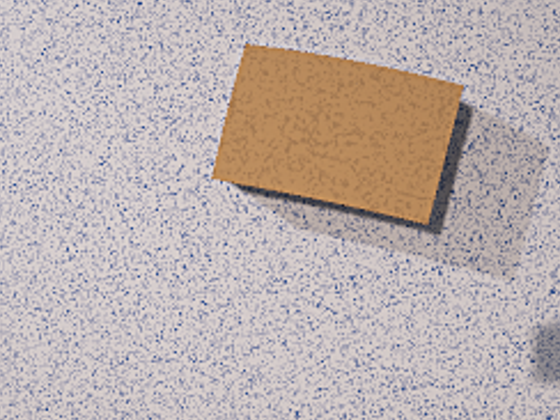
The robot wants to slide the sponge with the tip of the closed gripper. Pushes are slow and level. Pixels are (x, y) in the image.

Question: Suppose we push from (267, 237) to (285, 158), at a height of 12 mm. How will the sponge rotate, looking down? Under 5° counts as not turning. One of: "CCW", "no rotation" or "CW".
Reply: CW
